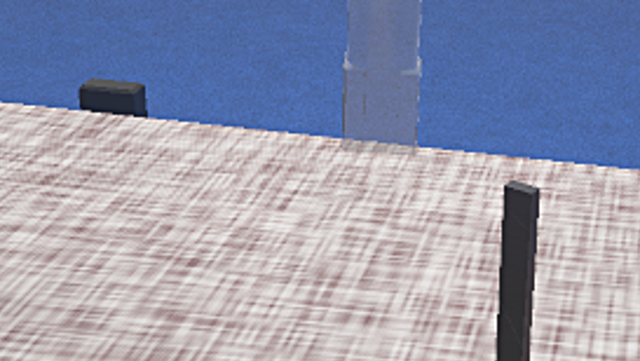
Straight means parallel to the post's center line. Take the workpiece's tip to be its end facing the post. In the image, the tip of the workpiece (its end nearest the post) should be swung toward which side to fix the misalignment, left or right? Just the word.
right
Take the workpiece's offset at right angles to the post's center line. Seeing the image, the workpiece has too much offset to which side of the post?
The left
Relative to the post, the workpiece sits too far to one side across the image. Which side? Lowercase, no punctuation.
left
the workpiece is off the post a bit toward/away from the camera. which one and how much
away, 18 mm
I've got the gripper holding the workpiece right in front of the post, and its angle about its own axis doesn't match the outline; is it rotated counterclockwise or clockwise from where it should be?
It's rotated 34° counterclockwise from where it should be.
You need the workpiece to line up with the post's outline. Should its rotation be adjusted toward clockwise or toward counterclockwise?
It should be adjusted toward clockwise.
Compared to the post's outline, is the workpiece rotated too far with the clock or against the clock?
against
